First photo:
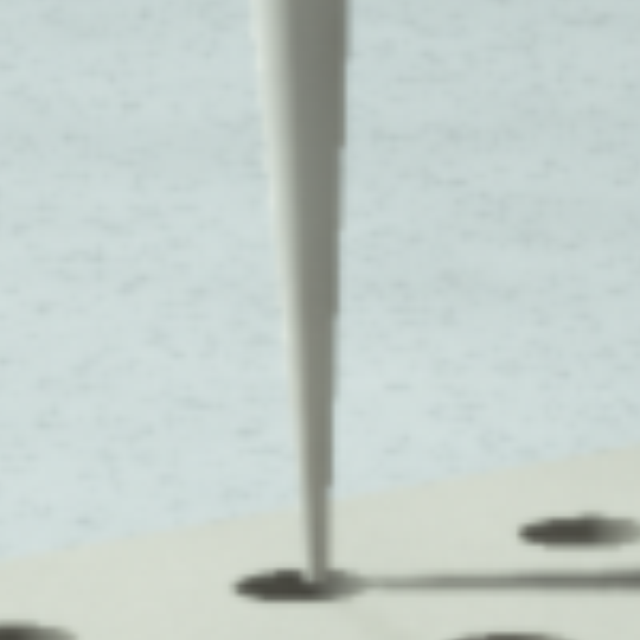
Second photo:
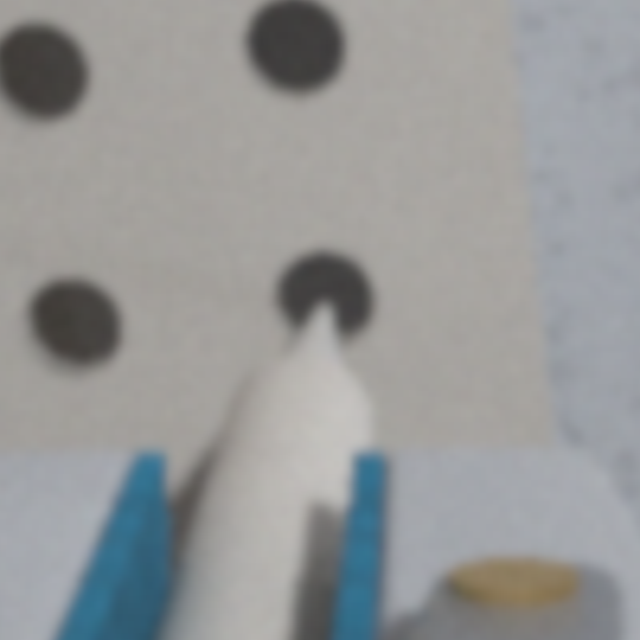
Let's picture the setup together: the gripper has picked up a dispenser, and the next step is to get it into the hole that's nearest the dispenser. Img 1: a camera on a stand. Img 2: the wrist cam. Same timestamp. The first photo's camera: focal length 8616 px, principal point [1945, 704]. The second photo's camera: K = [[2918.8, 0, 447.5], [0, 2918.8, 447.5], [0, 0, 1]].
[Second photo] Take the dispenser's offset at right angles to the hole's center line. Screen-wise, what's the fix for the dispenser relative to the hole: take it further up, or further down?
Take it further up on the screen.
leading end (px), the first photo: [316, 581]
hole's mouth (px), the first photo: [303, 585]
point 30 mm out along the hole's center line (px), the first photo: [286, 25]
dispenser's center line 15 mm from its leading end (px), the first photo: [308, 303]
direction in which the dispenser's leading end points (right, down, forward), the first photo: [-0.02, 0.97, 0.25]
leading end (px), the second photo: [323, 311]
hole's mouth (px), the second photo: [324, 301]
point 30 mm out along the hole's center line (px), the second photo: [306, 385]
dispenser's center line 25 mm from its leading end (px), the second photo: [309, 382]
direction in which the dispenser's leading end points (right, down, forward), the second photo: [0.00, -0.23, 0.97]
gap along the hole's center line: 0 mm
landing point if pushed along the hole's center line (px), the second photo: [323, 311]
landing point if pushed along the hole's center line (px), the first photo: [316, 583]
